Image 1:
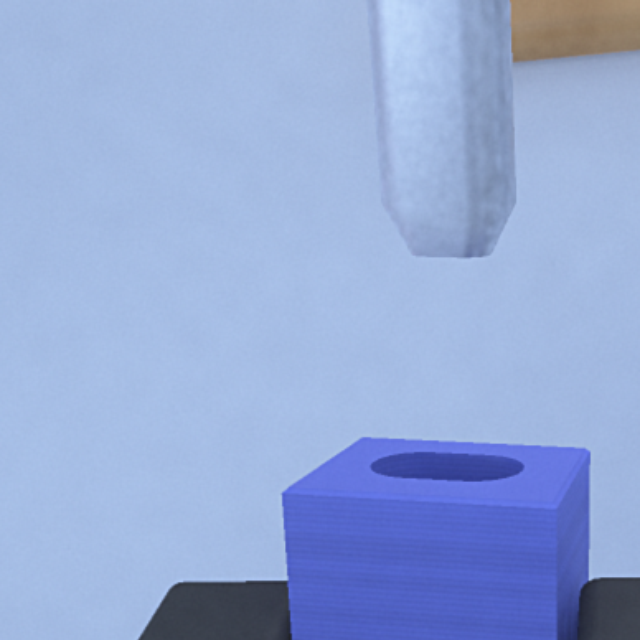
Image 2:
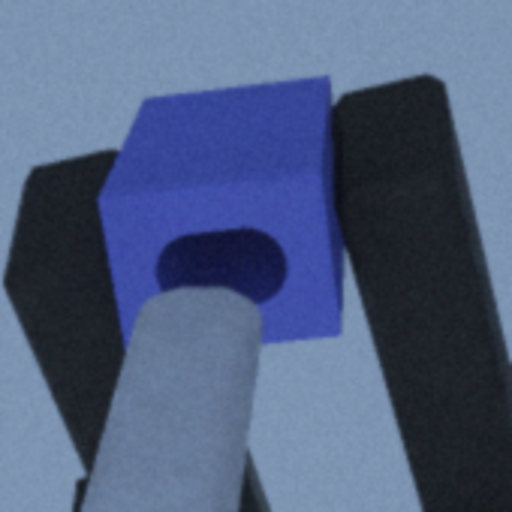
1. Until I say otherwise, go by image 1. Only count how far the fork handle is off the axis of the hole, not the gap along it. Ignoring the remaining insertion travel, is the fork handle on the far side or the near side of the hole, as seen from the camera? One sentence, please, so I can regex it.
It is on the far side.

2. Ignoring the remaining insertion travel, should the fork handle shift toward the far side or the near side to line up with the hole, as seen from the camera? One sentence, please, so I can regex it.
It should shift toward the near side.

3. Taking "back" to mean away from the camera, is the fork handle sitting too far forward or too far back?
too far back

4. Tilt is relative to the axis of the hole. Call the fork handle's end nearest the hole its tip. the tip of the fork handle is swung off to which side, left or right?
right

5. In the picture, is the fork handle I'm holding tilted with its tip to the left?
No

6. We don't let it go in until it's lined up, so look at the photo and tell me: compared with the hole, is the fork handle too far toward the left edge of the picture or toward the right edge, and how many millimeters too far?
Toward the right edge, 0.7 mm

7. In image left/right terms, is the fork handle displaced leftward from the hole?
No

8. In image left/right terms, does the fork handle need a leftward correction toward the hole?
Yes

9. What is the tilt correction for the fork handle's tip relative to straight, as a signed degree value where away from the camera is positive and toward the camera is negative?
-3.1°

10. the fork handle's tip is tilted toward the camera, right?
no
